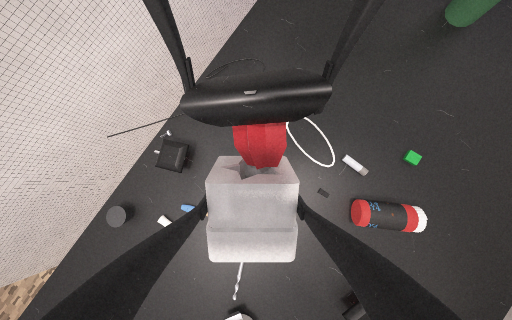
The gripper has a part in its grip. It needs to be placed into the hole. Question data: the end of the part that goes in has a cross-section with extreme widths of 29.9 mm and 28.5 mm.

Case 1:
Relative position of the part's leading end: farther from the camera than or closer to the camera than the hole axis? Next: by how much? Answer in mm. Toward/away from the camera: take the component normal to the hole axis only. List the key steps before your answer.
Leading end at (264, 164), hole at (252, 167)
Gap along the axis ≈ 1.8 mm
Pushed straight in, it lands at (263, 167)
Its miss has a component of 0.0 px closer to the camera
Scale that way ≈ 0.63 px/mm
Offset = 0.0 / 0.63 = 0.0 mm
So: 0.0 mm
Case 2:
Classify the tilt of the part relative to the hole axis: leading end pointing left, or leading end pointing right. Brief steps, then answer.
Leading end at (264, 164)
30 mm back along its center line: (259, 108)
If it were straight, that would be at (265, 108)
The difference has a component of 5.4 px left
At about 1.95 px/mm, that's 5.4 / 1.95 = 2.8 mm
Its rear end leans asin(2.8 / 30) = 5° that way, so its leading end points right
So: Right
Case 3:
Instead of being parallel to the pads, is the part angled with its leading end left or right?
Right
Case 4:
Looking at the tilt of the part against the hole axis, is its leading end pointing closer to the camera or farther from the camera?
Closer
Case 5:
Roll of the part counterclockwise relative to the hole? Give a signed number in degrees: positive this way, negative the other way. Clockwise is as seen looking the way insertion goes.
-8
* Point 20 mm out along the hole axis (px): (252, 131)
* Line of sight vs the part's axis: 74 degrees
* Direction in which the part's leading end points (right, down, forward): [0.08, 0.96, 0.27]
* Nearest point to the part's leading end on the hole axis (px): (252, 164)
